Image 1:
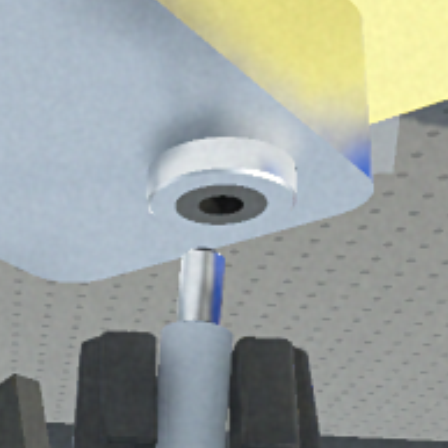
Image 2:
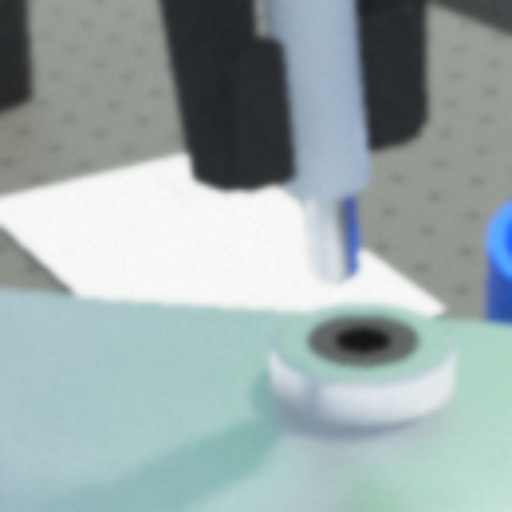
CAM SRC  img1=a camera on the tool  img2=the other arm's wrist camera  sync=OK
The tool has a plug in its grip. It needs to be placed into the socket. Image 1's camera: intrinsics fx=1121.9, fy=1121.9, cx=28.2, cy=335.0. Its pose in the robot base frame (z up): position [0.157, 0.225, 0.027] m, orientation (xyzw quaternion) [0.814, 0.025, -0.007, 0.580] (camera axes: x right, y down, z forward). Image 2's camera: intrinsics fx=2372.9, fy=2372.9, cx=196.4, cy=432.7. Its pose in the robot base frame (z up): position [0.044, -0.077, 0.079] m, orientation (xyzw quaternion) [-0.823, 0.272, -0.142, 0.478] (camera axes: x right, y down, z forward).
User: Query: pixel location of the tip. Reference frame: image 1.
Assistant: [204, 254]
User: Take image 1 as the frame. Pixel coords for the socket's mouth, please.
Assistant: [221, 205]
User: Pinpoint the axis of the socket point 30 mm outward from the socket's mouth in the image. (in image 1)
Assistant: [224, 429]
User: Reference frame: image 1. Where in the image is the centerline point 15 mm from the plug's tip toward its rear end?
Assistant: [194, 365]
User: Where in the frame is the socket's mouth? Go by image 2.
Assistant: [363, 340]
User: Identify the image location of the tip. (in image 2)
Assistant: [335, 277]
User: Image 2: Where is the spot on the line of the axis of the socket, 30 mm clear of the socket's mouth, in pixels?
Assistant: [365, 71]
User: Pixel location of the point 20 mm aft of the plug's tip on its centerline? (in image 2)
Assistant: [318, 99]
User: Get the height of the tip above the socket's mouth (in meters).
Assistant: 0.008
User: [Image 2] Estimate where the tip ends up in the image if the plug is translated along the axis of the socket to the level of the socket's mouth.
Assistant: [335, 342]
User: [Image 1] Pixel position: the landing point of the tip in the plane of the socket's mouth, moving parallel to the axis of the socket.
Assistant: [203, 199]
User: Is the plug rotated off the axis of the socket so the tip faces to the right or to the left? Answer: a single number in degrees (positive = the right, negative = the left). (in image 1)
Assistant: 5
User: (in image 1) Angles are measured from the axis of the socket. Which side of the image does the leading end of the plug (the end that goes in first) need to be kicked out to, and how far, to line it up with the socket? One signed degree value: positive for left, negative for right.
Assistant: 5°
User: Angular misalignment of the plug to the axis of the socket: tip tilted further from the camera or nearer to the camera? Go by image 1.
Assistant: further
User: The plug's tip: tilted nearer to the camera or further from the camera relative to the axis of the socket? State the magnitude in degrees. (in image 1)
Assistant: 3 degrees further
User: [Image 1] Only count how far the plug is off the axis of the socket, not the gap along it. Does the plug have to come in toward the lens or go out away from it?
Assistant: out
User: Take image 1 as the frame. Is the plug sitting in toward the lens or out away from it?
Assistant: in
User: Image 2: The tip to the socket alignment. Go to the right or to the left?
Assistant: right
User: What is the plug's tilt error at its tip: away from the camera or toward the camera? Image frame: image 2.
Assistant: The tip is off by 2° away from the camera.
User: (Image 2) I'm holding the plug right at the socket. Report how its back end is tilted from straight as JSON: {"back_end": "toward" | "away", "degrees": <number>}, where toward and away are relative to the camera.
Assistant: {"back_end": "toward", "degrees": 2}
